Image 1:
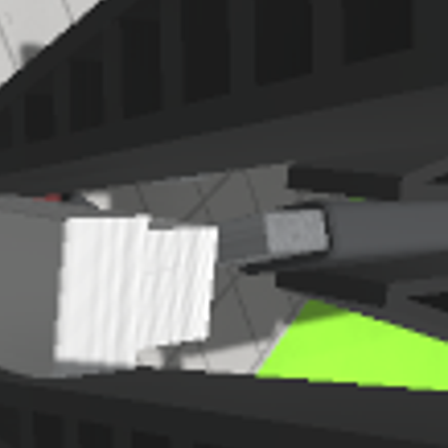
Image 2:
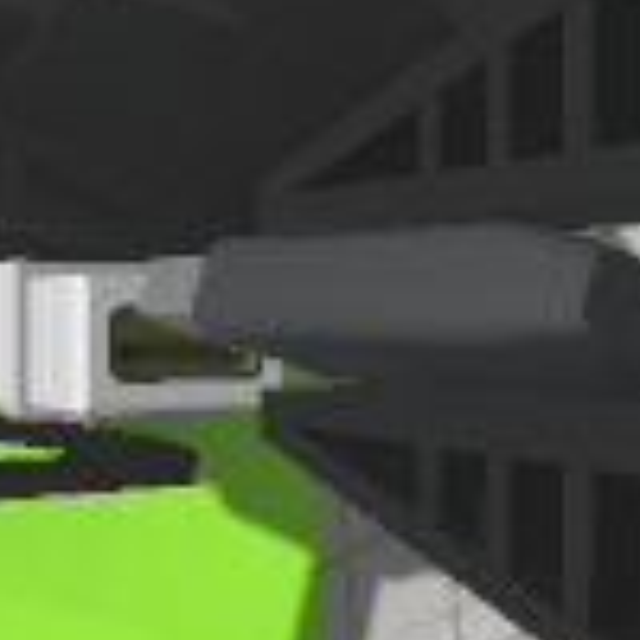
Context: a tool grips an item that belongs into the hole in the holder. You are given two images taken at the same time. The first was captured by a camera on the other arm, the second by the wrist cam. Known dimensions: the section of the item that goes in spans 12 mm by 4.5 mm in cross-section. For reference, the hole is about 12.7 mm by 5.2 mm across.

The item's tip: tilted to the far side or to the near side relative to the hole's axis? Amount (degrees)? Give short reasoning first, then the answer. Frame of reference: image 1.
Tip at [220, 242]
50 mm back along its center line: [424, 229]
If it were straight, that would be at [424, 229]
The difference has a component of 0.0 px to the far side
At about 6.89 px/mm, that's 0.0 / 6.89 = 0.0 mm
Its tail end leans asin(0.0 / 50) = 0° that way
Answer: 0°

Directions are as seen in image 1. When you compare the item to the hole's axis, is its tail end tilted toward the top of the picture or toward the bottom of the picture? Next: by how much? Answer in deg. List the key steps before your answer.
Tip at [220, 242]
50 mm back along its center line: [424, 229]
If it were straight, that would be at [424, 229]
The difference has a component of 0.0 px toward the bottom of the picture
At about 7.02 px/mm, that's 0.0 / 7.02 = 0.0 mm
Its tail end leans asin(0.0 / 50) = 0° that way
Answer: 0°

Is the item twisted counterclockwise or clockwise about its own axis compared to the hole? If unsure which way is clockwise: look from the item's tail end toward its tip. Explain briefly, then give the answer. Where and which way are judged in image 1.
Across its tip, its midline runs from [217, 221] to [224, 262]
Matched to the hole, that would run from [223, 221] to [218, 262]
So it's rolled about 18° clockwise
Answer: clockwise

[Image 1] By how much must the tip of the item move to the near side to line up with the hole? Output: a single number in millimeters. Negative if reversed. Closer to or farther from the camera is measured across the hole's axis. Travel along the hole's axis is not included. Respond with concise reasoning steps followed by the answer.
Image 1: tip at [220, 242], hole at [141, 268]
Image 2: tip at [211, 310], hole at [188, 342]
Let g be the gap along the axis, d the offset away from image 1's camera, and s the offset downward in image 1
s ≈ -2.2 mm
In image 1 it looks 8.9 mm out along the axis: 0.63 g - 0.78 d - 0.01 s = 8.9
In image 2 it looks 1.6 mm out along the axis: 0.41 g + 0.9 d - 0.14 s = 1.6
Solving: g = 10.1 mm, d = -3.2 mm
Answer: -3.2

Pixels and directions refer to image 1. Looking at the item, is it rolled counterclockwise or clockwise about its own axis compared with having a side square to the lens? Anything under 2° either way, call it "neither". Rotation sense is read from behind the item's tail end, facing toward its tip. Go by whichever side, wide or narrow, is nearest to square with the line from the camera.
clockwise

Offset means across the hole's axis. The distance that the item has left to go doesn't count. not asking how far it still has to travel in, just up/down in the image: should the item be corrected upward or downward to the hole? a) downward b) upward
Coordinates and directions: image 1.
a

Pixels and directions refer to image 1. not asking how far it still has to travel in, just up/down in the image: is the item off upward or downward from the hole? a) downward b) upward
b

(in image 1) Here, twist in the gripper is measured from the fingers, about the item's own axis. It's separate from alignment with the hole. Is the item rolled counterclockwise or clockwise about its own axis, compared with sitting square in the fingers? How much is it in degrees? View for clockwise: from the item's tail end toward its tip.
clockwise, 18°
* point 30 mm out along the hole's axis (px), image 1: [293, 255]
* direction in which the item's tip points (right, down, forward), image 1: [-0.72, 0.07, -0.69]
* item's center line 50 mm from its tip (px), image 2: [620, 311]
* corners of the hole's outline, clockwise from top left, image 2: [117, 312], [256, 312], [255, 372], [117, 375]
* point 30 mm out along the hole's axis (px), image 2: [368, 351]
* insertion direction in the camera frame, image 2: [-0.51, -0.01, 0.86]
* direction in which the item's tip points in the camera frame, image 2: [-0.51, -0.01, 0.86]
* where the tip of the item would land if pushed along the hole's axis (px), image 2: [159, 309]
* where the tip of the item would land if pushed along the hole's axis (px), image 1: [163, 245]
